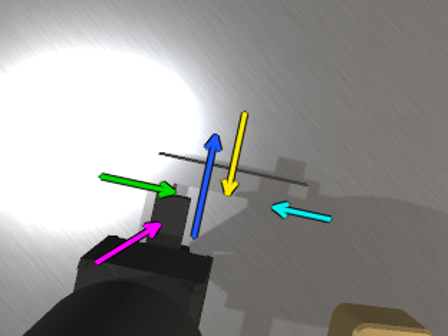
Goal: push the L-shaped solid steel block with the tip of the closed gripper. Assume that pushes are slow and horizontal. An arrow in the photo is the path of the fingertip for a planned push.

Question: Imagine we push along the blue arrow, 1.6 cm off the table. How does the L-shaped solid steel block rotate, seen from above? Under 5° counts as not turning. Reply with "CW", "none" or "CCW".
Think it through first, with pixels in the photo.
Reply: The push goes from [194, 236] to [215, 136].
In the photo, it goes mostly up.
The center of mass is at [202, 195].
The push's line passes through the center of mass.
Pushing up, through the center of mass, slides it with almost no turn.
Answer: none
